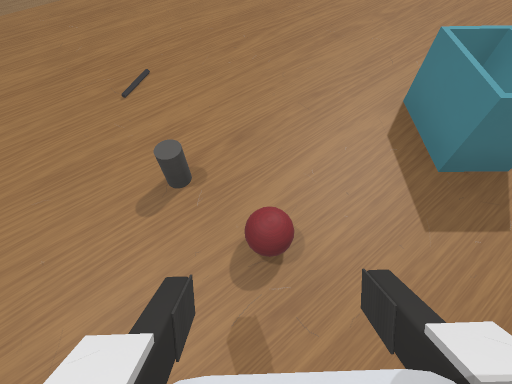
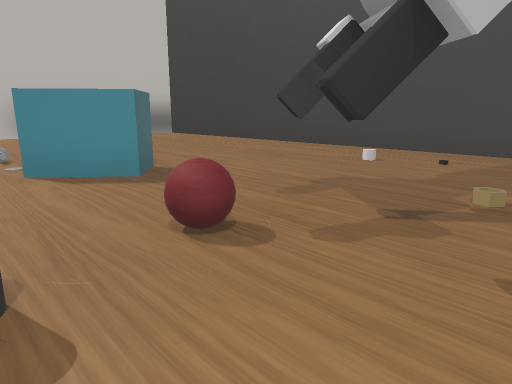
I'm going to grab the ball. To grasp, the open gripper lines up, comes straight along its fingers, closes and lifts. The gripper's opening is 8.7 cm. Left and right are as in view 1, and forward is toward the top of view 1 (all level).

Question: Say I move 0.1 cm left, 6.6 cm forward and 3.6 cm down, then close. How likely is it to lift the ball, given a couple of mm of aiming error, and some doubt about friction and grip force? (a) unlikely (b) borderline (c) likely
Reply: c

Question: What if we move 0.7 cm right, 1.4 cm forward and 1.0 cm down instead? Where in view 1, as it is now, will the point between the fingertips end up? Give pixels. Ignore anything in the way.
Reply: (287, 271)

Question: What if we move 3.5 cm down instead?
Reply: (274, 306)

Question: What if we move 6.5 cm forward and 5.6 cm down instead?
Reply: (270, 229)

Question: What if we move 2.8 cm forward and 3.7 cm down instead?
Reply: (273, 264)

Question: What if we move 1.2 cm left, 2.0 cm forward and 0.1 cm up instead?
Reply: (254, 253)

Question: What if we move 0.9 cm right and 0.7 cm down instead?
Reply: (293, 294)

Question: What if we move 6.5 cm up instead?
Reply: (287, 236)

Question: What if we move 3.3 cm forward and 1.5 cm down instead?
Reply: (274, 244)
